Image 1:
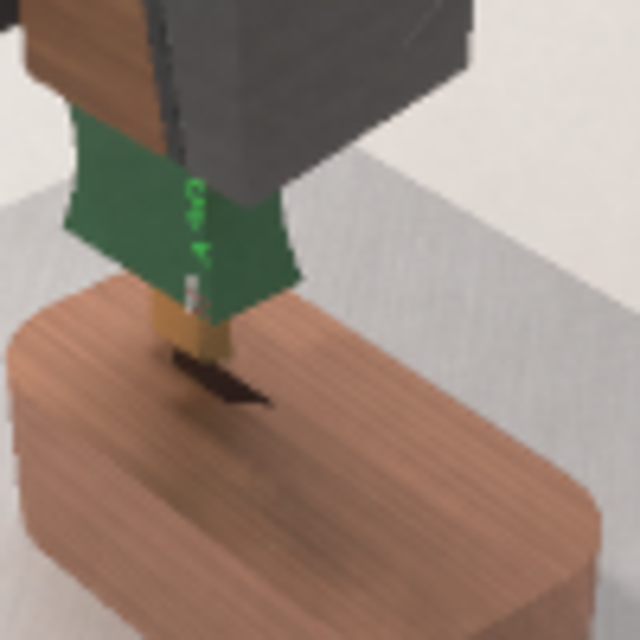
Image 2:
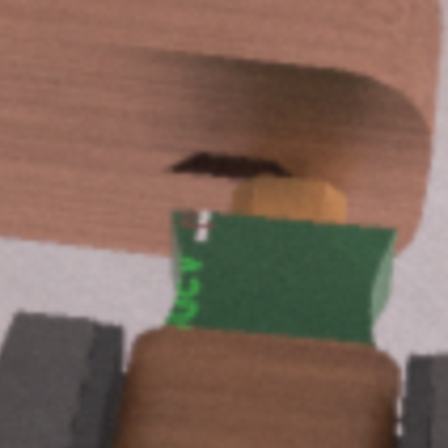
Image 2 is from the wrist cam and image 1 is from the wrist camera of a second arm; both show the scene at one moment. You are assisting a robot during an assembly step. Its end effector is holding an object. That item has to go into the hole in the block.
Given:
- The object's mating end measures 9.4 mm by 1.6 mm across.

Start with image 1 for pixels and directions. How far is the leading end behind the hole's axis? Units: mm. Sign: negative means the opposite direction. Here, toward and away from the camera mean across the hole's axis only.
+4.3
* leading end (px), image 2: (290, 184)
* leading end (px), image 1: (184, 341)
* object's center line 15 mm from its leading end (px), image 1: (177, 169)
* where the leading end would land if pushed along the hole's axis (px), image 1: (184, 343)
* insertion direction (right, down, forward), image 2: [0.13, -0.78, 0.61]
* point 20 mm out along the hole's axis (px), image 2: (205, 354)
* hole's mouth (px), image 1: (212, 376)
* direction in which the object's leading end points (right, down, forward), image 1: [0.03, 0.75, 0.66]
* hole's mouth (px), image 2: (235, 167)
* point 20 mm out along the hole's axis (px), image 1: (204, 141)
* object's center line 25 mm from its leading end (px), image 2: (260, 425)
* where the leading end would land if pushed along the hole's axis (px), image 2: (291, 182)

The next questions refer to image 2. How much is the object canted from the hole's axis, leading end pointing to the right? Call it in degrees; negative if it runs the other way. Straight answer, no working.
0

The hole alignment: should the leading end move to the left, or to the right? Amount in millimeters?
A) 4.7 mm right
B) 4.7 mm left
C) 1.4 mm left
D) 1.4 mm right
B

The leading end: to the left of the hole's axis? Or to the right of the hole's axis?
right
